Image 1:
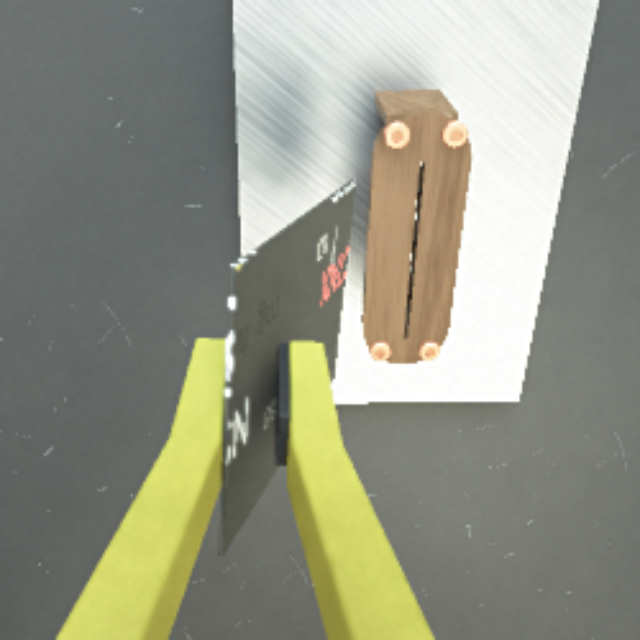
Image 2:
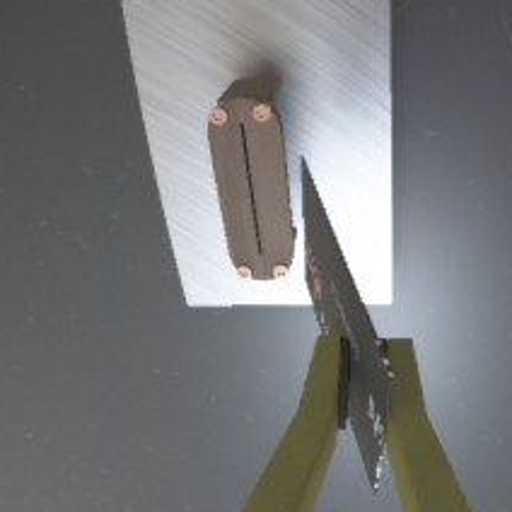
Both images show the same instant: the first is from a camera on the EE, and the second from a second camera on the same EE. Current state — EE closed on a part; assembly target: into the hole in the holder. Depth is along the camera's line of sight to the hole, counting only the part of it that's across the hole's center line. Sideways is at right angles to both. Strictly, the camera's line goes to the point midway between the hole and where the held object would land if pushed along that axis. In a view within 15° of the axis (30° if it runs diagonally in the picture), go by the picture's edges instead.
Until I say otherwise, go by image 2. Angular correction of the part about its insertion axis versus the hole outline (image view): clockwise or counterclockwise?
counterclockwise
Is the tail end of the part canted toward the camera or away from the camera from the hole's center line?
Away
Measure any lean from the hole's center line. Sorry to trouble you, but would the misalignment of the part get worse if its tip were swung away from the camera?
No
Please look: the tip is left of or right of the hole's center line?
Right
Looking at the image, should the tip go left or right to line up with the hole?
Left
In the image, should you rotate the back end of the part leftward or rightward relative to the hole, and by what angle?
Leftward, 20°
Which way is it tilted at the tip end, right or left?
left
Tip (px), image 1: (343, 283)
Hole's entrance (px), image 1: (413, 256)
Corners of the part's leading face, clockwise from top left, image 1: (352, 184), (356, 184), (335, 372), (332, 372)
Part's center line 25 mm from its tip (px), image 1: (319, 312)
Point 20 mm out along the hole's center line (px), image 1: (424, 287)
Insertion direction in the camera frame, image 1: [0.03, -0.55, 0.84]
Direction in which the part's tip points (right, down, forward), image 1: [0.33, -0.38, 0.86]
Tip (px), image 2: (303, 224)
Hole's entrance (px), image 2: (251, 192)
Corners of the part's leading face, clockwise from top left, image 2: (300, 159), (303, 158), (307, 280), (304, 280)
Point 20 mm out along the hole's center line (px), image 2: (240, 218)
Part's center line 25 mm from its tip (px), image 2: (321, 274)
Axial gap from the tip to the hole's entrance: 21.6 mm
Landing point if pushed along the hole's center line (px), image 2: (310, 195)
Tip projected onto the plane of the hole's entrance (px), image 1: (338, 250)
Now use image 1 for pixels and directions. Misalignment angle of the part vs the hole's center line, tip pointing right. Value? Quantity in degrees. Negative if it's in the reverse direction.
14
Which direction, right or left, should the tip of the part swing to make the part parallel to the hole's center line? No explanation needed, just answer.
Left
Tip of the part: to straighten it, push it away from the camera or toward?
Toward
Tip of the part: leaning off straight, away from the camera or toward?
Away
